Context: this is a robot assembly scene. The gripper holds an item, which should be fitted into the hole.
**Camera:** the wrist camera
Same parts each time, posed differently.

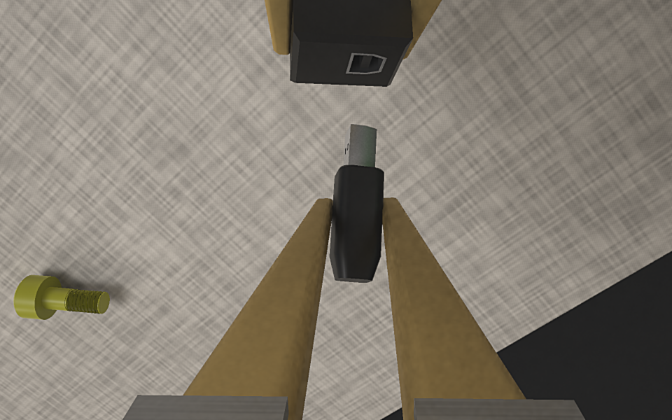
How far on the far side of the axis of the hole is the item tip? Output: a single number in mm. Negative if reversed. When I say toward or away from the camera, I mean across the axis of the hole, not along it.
13.0

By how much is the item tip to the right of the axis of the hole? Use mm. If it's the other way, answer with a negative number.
-2.0

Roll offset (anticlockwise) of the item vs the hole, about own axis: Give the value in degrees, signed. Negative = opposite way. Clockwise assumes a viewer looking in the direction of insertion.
-2

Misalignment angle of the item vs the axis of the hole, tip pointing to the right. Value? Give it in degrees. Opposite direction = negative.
5

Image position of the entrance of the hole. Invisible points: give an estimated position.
[366, 64]

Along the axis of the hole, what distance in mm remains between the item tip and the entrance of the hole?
12.2 mm

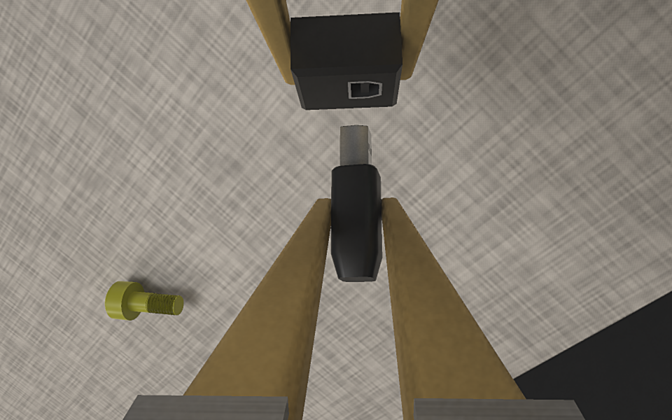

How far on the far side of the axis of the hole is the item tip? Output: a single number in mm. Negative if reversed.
4.6

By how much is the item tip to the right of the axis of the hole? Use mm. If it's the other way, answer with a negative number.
-2.7

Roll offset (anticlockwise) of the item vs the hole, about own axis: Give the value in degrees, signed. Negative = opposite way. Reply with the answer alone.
10

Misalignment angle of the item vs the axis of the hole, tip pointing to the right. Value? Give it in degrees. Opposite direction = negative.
1

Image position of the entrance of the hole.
[365, 89]

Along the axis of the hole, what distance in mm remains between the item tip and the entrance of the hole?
9.7 mm
